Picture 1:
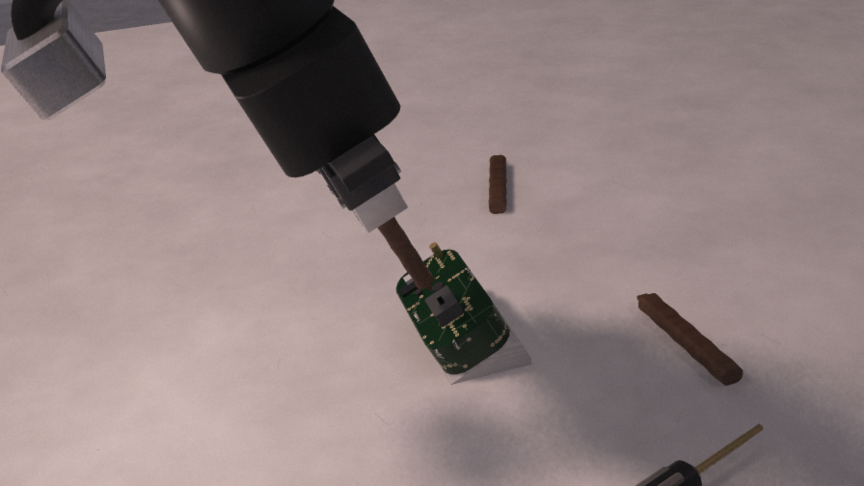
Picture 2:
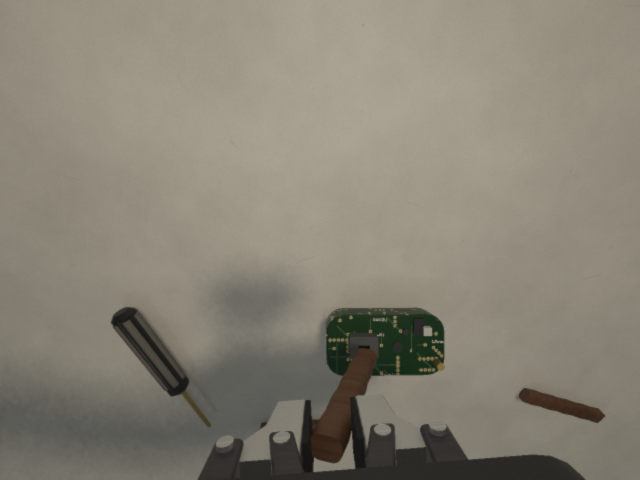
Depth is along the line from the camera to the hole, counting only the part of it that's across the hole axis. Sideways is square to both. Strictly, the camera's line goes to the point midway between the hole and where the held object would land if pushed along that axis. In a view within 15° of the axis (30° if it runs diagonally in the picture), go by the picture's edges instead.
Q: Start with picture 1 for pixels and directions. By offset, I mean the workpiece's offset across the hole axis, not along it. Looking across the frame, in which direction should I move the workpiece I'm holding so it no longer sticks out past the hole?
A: To the right.
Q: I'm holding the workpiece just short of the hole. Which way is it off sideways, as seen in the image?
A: Left.
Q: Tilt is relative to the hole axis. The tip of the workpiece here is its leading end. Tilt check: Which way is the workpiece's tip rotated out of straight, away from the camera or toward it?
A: The tip is rotated 18° away from the camera.
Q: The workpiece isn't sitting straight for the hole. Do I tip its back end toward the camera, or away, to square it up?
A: Away
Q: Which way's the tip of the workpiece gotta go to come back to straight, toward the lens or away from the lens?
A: Toward
